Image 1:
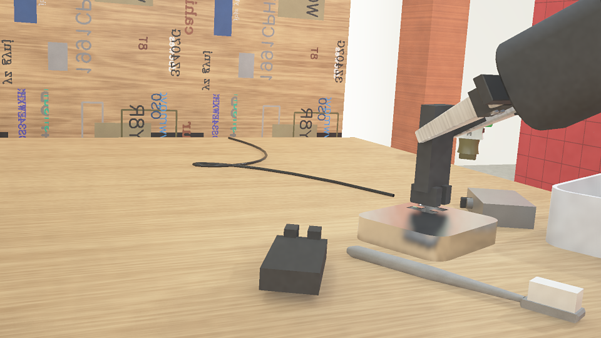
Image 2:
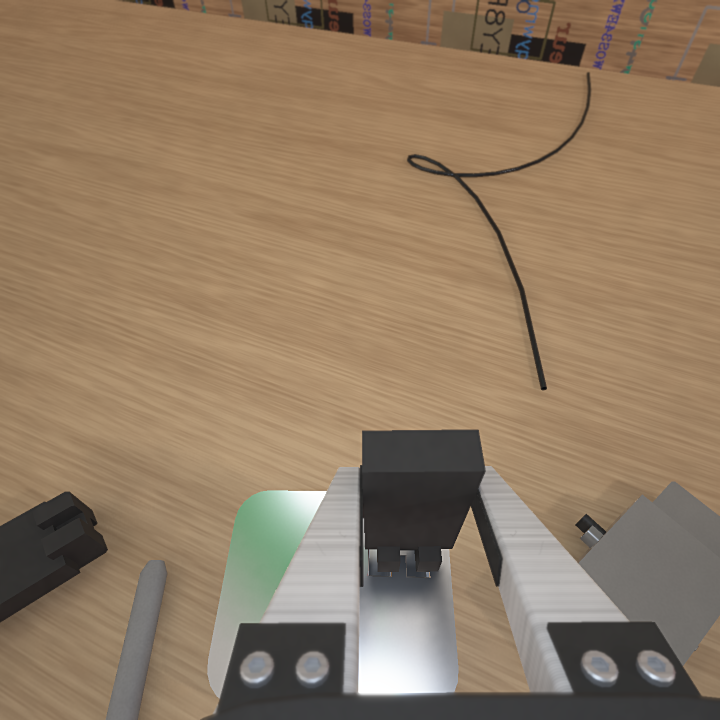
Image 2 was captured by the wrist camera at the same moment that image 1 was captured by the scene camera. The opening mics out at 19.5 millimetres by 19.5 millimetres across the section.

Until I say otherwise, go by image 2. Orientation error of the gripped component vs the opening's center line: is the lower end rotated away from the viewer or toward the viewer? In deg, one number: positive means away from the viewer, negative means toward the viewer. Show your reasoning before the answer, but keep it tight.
Lower end at (405, 541)
50 mm back along its center line: (417, 477)
If it were straight, that would be at (417, 477)
The difference has a component of 0.0 px toward the viewer
At about 3.77 px/mm, that's 0.0 / 3.77 = 0.0 mm
Its top leans asin(0.0 / 50) = 0° that way
=> 0

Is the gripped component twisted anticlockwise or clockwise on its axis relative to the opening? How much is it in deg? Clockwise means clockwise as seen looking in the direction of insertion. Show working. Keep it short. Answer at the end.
Across its lower end, its midline runs from (378, 542) to (433, 541)
Matched to the opening, that would run from (378, 541) to (433, 542)
So it's rolled about 2° anticlockwise
=> Anticlockwise, 2°

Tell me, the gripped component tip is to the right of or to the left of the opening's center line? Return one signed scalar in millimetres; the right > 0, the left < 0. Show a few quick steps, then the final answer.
Lower end at (405, 541), opening at (398, 545)
Gap along the axis ≈ 3.5 mm
Pushed straight in, it lands at (405, 545)
Its miss has a component of 6.7 px to the right
Scale that way ≈ 3.03 px/mm
Offset = 6.7 / 3.03 = 2.2 mm
=> 2.2
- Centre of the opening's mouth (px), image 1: (427, 208)
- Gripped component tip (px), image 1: (430, 203)
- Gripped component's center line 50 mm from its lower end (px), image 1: (437, 127)
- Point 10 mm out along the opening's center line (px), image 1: (429, 193)
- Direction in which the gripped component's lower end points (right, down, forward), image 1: [-0.06, 0.98, 0.17]
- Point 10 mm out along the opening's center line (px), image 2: (399, 535)
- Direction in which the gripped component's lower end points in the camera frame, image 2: [0.02, 0.61, 0.79]
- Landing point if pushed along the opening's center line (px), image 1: (429, 208)
